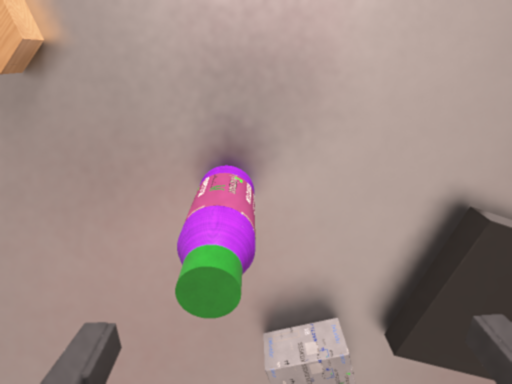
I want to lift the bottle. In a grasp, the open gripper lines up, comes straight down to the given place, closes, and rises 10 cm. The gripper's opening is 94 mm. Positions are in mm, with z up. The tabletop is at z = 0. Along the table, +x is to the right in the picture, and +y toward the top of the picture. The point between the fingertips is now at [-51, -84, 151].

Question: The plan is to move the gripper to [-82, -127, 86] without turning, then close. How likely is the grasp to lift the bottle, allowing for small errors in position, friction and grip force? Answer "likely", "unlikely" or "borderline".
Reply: unlikely

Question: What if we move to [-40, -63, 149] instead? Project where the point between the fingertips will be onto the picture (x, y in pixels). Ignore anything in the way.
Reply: [343, 261]
